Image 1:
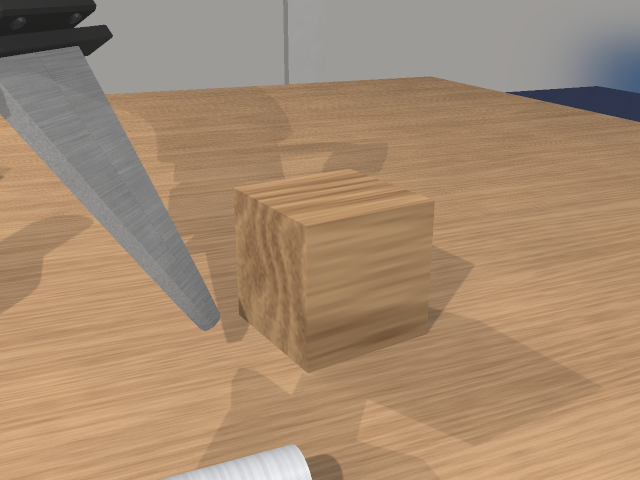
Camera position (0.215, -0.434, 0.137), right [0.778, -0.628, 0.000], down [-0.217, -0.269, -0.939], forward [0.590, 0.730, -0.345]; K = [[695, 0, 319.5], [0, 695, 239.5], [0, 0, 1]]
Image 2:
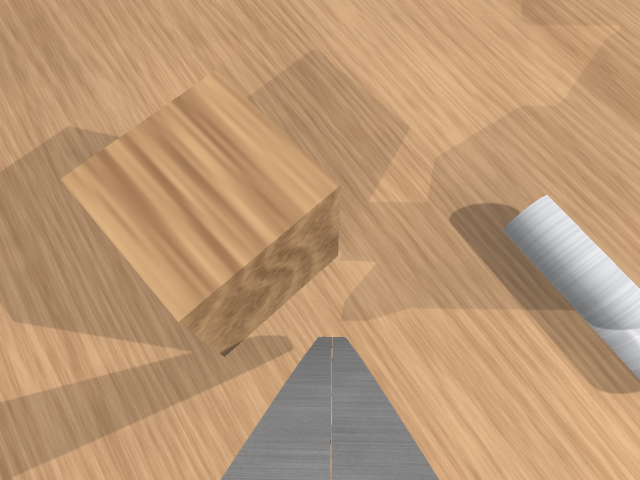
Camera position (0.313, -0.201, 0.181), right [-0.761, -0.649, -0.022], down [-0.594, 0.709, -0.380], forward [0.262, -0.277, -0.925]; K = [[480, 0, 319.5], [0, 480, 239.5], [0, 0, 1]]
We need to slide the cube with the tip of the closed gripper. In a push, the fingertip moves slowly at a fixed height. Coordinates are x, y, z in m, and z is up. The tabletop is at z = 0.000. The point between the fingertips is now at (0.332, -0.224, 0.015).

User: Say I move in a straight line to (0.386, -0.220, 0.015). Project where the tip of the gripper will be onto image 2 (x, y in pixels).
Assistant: (213, 256)

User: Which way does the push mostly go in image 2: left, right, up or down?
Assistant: left

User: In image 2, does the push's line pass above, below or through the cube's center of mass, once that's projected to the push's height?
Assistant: Below it

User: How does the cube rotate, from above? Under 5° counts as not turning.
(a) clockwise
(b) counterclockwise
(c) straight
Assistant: a

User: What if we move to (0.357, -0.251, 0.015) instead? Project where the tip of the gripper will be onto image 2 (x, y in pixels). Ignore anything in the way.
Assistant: (327, 242)

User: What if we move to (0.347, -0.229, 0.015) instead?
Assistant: (309, 305)
